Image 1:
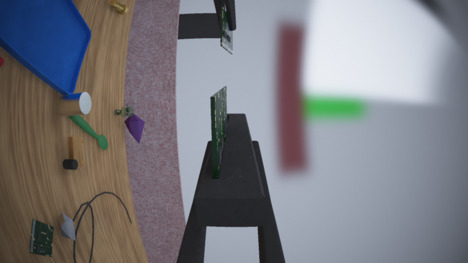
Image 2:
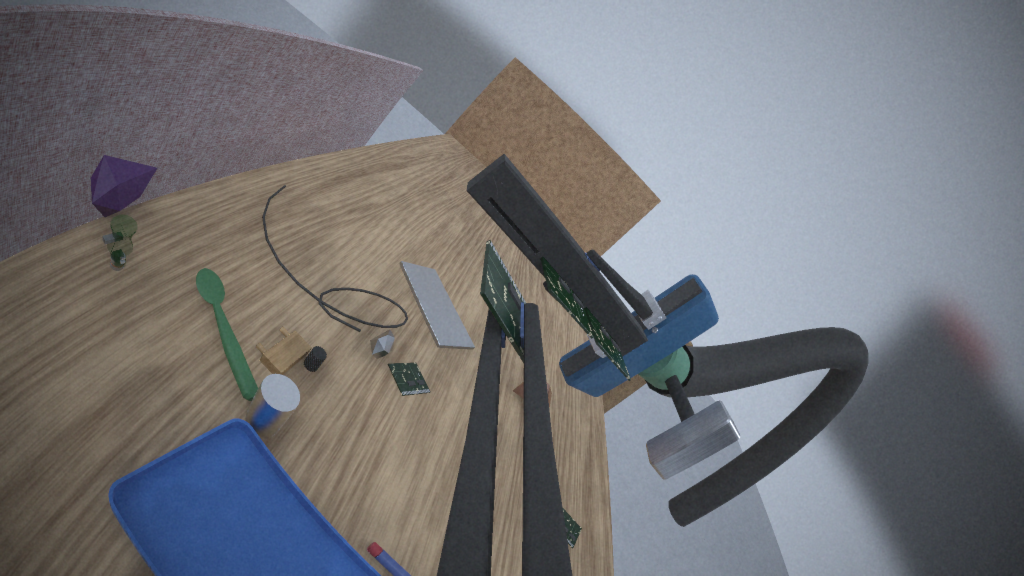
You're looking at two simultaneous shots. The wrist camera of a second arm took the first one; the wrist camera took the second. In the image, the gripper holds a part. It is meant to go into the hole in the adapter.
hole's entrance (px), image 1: (227, 119)
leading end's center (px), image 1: (227, 50)
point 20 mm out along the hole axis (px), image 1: (227, 98)
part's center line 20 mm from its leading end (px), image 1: (227, 31)
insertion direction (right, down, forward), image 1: [0.00, 0.96, 0.28]
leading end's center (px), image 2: (513, 283)
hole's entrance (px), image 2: (514, 226)
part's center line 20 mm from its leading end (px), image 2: (513, 311)
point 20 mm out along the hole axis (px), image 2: (516, 243)
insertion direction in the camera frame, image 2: [-0.07, -0.54, 0.84]
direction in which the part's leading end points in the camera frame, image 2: [-0.02, -0.49, 0.87]
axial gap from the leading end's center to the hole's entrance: 66.7 mm
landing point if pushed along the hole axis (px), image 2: (505, 217)
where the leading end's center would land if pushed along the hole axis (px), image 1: (227, 117)

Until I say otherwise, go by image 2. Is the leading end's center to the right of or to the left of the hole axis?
left

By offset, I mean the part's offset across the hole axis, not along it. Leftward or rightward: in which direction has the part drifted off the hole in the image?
Leftward

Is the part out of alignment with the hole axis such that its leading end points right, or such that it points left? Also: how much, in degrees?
2 deg right

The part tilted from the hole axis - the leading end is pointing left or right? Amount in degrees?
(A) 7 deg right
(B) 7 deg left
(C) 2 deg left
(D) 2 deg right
D

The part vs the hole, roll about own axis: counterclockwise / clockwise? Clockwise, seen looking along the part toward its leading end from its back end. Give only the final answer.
clockwise

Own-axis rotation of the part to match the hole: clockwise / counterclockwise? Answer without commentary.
counterclockwise

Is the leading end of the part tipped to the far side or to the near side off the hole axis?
far side

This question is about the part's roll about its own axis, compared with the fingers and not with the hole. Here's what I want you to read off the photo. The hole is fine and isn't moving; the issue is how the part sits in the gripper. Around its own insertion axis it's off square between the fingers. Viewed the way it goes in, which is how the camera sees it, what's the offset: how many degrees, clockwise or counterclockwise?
27 degrees counterclockwise

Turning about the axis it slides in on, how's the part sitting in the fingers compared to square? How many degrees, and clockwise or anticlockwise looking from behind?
27 degrees anticlockwise

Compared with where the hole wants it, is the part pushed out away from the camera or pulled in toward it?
Pulled in
